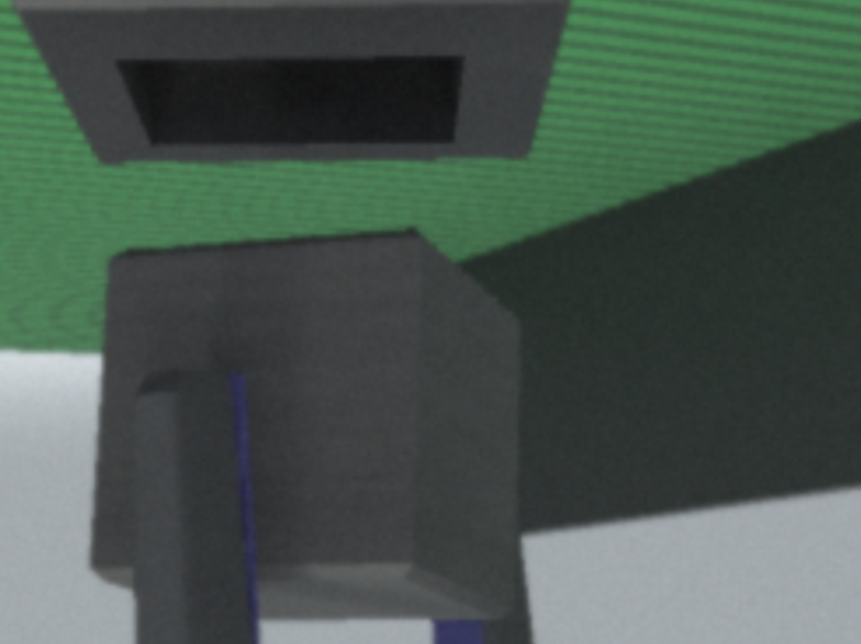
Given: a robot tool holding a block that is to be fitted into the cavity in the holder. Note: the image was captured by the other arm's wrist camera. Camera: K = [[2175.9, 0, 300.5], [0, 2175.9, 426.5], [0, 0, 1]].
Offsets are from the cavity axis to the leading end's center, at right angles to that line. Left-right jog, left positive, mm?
1.9 mm
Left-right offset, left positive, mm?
-1.9 mm
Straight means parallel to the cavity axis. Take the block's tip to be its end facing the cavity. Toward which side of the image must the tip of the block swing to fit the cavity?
Left
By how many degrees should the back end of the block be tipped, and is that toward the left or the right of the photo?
2°, toward the right.
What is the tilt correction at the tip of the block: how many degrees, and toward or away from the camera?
5° toward the camera
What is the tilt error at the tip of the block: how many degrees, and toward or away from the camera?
5° away from the camera
